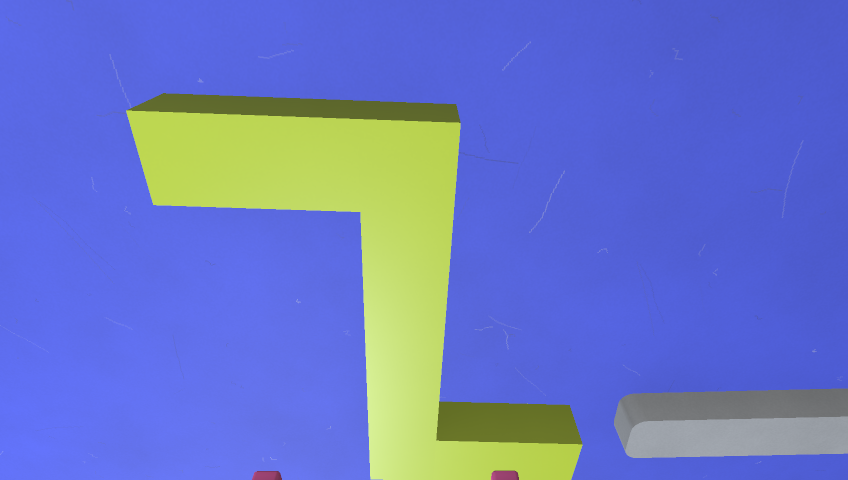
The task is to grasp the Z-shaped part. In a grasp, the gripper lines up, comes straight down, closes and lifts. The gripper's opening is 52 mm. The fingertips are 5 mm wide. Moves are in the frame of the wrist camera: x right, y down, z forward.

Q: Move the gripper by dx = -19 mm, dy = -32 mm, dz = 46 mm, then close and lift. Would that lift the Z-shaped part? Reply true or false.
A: false

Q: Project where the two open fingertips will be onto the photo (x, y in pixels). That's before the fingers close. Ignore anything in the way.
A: [269, 319] and [417, 319]
